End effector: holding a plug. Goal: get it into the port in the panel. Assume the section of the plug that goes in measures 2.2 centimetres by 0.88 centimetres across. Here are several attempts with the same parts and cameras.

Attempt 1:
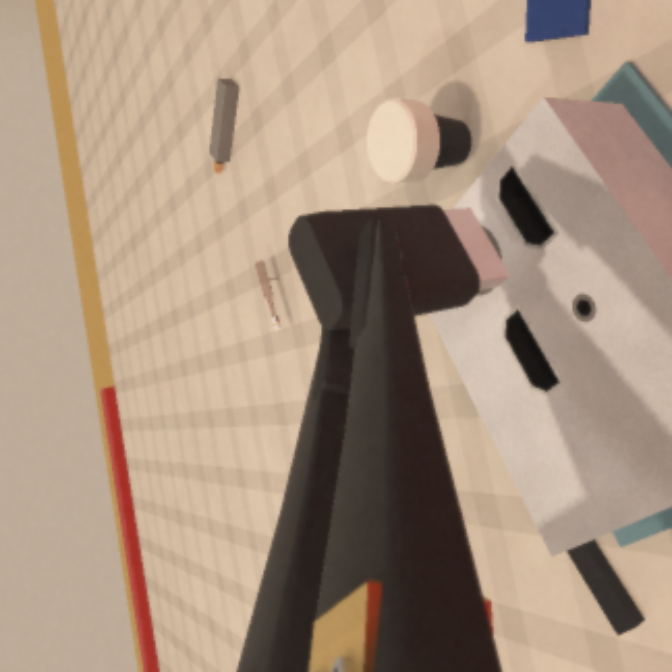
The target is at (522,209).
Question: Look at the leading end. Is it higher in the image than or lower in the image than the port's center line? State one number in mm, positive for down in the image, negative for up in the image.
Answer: +10
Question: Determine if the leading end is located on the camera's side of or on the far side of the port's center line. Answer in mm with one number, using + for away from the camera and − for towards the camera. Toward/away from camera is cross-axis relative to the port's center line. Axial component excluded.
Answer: +5

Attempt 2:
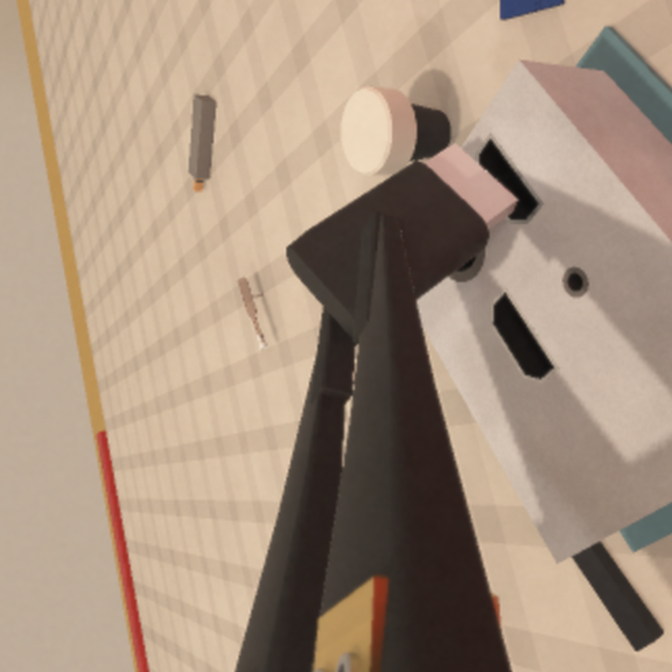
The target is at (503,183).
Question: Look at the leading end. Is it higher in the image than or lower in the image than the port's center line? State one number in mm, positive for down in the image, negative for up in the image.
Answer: -1
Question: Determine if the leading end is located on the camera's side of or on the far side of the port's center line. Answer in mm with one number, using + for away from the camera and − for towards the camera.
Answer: +4

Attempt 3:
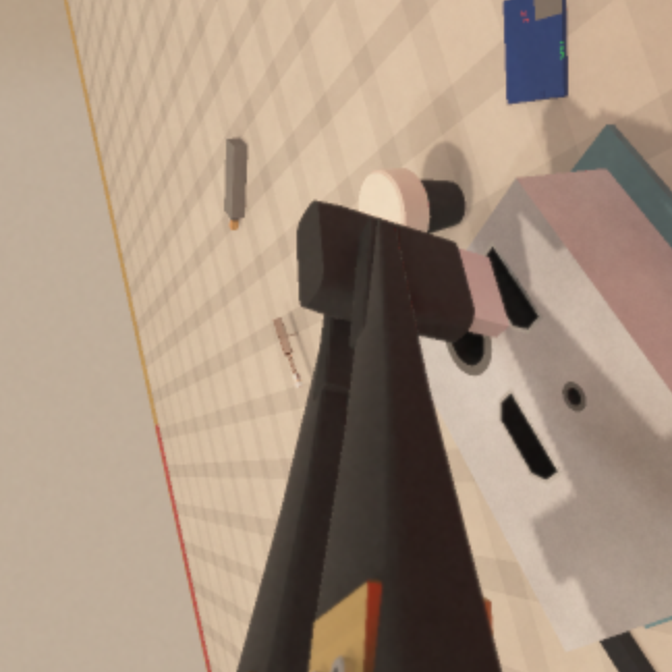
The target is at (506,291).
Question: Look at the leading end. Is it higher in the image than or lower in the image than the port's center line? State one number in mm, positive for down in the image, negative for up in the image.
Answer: +1
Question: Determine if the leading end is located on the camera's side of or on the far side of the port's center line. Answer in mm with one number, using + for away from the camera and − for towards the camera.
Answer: +2

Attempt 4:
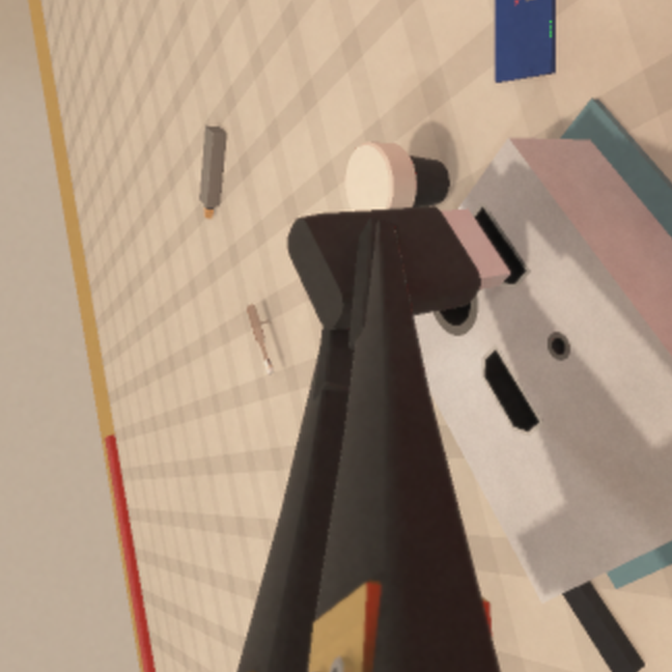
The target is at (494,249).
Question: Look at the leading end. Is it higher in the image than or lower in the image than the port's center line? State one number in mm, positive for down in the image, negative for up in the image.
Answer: 0
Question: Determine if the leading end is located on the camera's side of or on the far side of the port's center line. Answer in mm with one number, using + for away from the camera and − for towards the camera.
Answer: 0

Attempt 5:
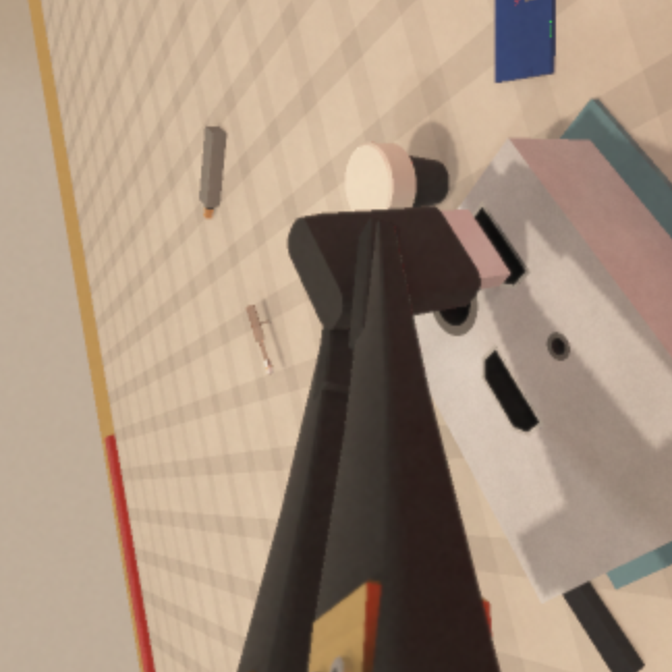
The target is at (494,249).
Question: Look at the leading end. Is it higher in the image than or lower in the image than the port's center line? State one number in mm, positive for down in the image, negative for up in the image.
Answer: 0
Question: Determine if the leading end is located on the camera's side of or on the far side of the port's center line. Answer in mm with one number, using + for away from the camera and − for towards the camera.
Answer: 0

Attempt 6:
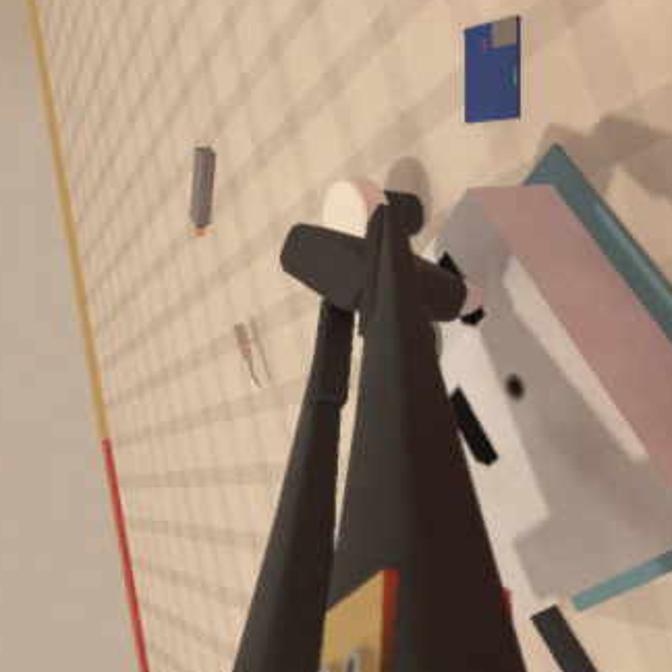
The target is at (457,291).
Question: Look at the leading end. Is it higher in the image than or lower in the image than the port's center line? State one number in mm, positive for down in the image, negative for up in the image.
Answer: -1
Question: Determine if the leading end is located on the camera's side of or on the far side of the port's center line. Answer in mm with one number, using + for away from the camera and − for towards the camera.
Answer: -2

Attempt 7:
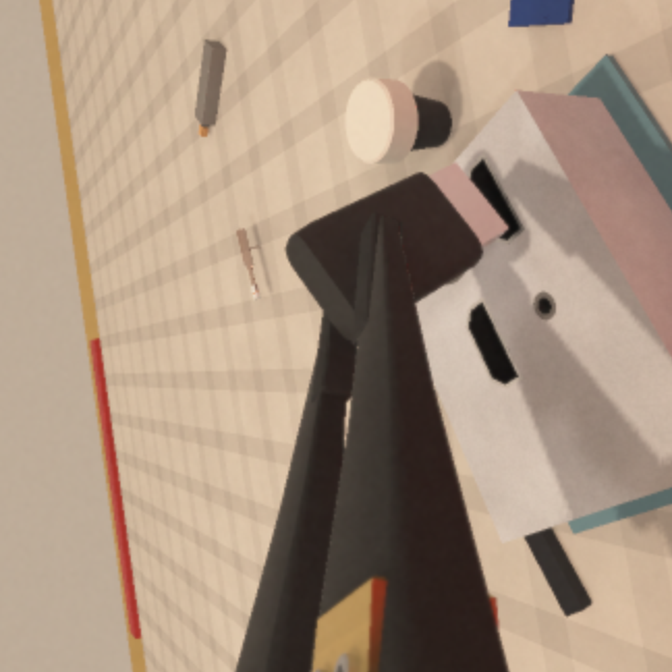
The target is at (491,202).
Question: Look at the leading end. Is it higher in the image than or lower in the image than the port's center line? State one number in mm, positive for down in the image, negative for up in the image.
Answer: 0
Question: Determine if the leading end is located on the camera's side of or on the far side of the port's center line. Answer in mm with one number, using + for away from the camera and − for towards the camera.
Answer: 0

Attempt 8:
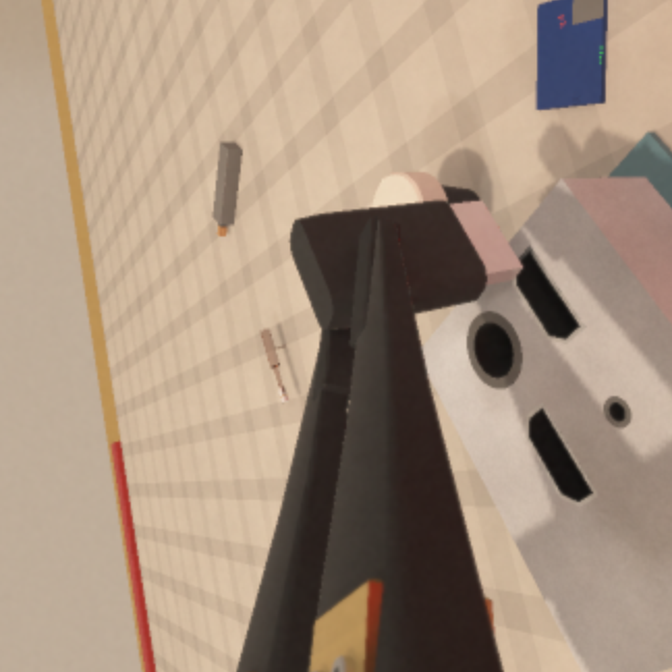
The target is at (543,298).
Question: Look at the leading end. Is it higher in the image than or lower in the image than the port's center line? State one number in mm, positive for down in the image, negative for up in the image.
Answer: -15
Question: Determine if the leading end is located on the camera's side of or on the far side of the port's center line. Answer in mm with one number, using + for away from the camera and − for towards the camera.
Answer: +10
